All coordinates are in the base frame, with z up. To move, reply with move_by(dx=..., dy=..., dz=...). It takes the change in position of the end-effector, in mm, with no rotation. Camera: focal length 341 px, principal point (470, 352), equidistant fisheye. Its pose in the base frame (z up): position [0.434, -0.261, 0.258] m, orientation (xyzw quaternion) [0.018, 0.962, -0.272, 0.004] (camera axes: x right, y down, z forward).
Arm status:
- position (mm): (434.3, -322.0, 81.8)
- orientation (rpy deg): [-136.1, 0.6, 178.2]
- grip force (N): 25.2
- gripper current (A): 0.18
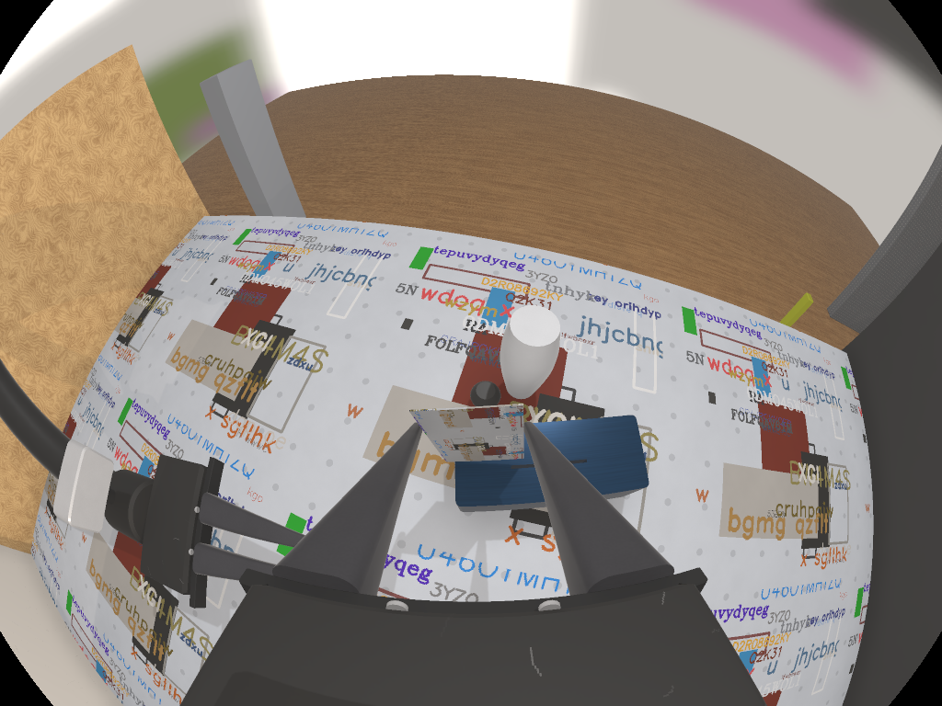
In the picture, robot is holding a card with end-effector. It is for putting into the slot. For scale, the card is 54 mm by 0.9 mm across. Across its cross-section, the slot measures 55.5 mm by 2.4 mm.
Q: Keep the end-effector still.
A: move_by(dx=0.0, dy=0.0, dz=0.0)
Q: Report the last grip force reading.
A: 25.2 N
